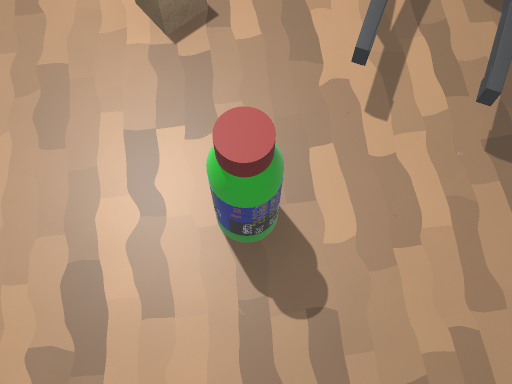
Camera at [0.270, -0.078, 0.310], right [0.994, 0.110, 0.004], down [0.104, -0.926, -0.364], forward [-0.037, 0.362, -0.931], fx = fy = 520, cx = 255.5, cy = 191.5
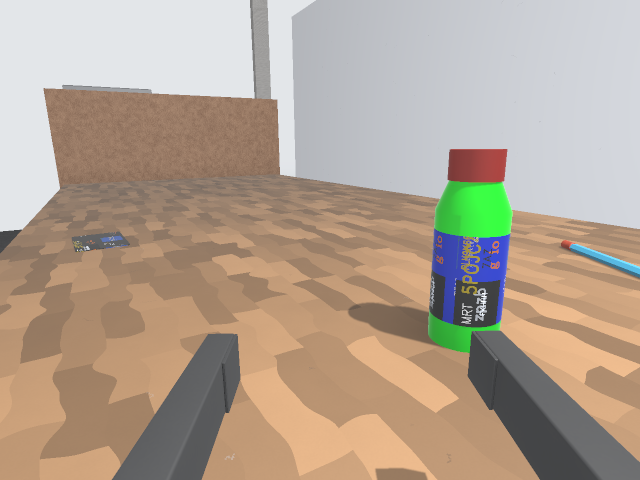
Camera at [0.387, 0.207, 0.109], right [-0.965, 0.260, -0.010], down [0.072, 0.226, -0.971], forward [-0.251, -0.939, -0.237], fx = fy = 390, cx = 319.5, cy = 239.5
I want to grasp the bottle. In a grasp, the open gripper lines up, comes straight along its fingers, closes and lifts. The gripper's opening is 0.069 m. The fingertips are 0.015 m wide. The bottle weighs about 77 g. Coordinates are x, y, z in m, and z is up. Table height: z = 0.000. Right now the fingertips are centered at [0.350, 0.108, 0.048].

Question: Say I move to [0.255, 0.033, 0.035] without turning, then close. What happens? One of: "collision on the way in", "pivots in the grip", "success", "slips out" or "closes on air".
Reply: success

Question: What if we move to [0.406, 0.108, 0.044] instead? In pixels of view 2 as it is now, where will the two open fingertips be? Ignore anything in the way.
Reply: [28, 400] and [287, 397]
